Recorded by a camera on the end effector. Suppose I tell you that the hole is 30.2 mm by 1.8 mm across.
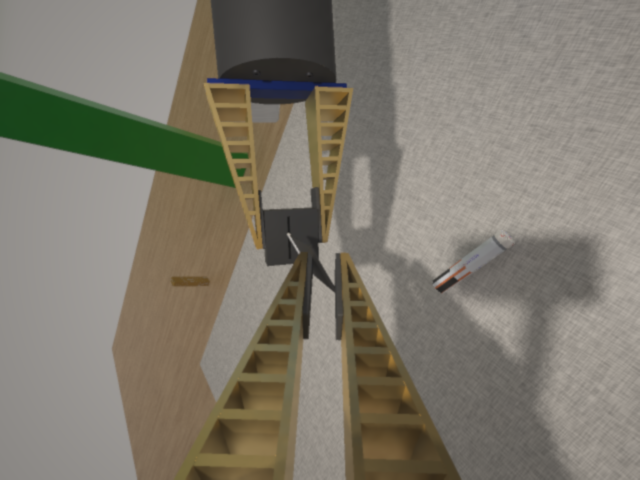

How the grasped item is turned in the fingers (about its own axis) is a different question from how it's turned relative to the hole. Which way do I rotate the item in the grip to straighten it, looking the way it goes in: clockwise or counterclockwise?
clockwise

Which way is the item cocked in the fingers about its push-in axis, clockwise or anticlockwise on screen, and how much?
anticlockwise, 31°

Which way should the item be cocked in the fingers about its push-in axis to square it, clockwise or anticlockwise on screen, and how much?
clockwise, 31°

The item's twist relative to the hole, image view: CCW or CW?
CCW

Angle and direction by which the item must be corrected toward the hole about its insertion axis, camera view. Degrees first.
28° clockwise

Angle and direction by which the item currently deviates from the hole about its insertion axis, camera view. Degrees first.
28° counterclockwise

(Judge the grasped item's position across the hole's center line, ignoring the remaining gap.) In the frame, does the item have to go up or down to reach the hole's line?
It has to go up in the frame.

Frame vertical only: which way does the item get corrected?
Toward the top

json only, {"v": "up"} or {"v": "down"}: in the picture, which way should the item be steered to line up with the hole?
{"v": "up"}

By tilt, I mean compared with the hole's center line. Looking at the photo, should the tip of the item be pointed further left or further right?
It should be pointed further right.

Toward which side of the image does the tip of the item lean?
Left

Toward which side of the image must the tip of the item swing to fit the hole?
Right
